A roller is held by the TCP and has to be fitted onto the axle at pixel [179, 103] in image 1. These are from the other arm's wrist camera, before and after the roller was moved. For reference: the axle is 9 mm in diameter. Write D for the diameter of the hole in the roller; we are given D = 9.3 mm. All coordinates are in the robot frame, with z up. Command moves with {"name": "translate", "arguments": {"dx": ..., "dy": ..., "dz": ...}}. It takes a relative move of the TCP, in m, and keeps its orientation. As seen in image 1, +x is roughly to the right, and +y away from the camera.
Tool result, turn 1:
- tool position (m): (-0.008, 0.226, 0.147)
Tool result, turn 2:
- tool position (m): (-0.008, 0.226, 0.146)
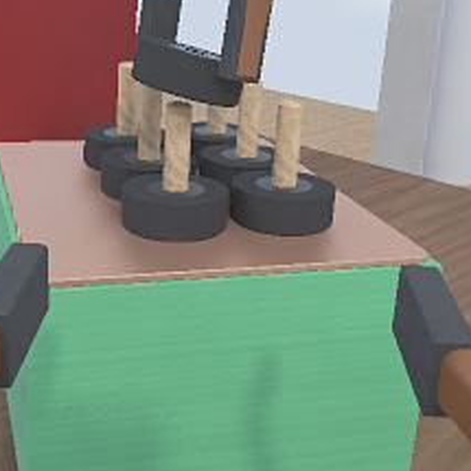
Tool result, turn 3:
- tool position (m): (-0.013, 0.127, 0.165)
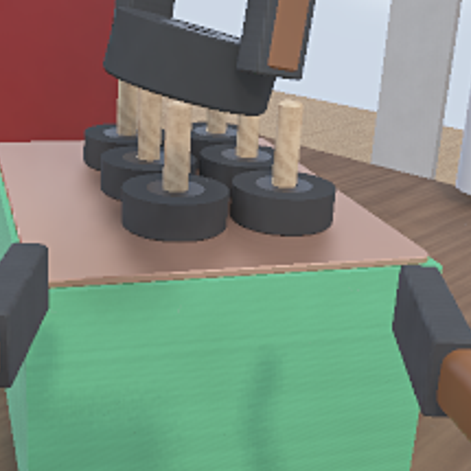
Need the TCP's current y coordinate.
0.127 m
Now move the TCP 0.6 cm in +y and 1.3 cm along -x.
{"name": "translate", "arguments": {"dx": -0.013, "dy": 0.006, "dz": 0.000}}
